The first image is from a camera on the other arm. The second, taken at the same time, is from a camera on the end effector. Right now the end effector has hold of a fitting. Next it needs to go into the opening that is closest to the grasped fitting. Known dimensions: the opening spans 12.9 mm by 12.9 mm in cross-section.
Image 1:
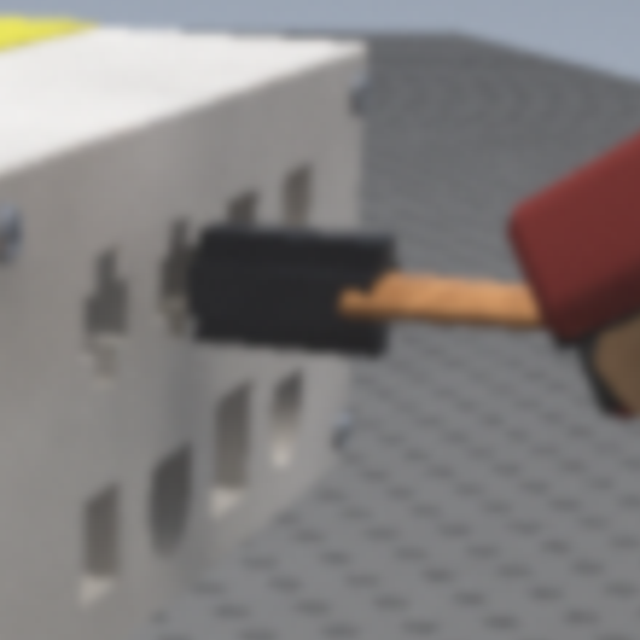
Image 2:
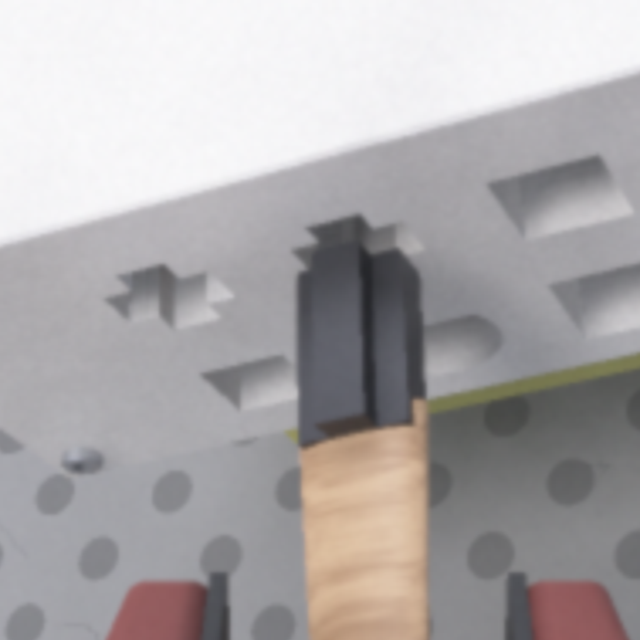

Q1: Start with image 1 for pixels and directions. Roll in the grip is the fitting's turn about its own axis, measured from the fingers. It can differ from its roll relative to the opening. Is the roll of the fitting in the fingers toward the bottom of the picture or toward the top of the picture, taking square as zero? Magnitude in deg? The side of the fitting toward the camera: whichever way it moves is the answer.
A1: Down, 23°
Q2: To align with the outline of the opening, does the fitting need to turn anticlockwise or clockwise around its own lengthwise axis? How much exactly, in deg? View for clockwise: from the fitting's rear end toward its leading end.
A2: 0°
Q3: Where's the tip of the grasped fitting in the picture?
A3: (202, 281)
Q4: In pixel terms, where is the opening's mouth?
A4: (177, 281)
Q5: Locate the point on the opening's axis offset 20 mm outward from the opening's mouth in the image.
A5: (360, 296)
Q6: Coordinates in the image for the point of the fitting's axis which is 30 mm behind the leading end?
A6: (480, 305)
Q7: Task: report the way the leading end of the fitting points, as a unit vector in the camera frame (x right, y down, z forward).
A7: [-0.94, -0.16, 0.29]
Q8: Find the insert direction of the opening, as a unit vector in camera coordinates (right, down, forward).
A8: [-0.94, -0.16, 0.29]
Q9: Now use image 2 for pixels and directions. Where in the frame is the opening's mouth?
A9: (357, 250)
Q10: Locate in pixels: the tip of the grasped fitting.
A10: (358, 270)
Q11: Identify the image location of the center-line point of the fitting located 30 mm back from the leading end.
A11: (365, 534)
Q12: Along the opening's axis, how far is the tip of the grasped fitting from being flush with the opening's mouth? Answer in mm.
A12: 3 mm
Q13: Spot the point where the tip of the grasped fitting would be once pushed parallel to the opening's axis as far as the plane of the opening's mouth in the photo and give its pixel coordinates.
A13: (357, 249)
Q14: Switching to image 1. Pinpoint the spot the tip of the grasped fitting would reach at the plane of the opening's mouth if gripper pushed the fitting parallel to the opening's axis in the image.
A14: (178, 279)
